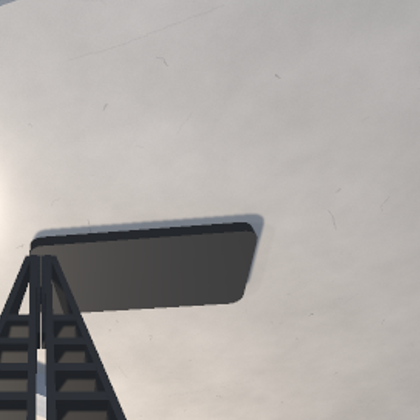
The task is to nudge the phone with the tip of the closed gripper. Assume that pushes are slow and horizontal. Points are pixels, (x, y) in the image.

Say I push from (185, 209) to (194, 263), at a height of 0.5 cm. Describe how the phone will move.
It slides, and turns clockwise by about 20° (seen from above).

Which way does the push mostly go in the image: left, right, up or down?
down
